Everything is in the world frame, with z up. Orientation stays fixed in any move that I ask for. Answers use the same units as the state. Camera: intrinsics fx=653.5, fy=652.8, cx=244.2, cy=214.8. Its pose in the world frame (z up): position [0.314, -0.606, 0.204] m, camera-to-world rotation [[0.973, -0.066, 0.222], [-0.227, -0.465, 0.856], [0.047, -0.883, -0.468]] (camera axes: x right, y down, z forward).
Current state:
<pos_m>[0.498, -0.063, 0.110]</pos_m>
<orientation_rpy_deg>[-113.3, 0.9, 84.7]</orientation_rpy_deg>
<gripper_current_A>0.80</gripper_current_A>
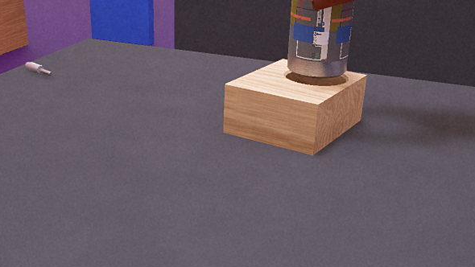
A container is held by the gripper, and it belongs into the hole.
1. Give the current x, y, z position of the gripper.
[0.498, -0.063, 0.110]
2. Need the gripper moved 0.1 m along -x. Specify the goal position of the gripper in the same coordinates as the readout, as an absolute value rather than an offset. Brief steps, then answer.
Now at [0.498, -0.063, 0.110]
Move by [-0.100, 0.000, 0.000]
x: 0.498 - 0.100 = 0.398
y: -0.063 + 0.000 = -0.063
z: 0.110 + 0.000 = 0.110
Answer: [0.398, -0.063, 0.110]
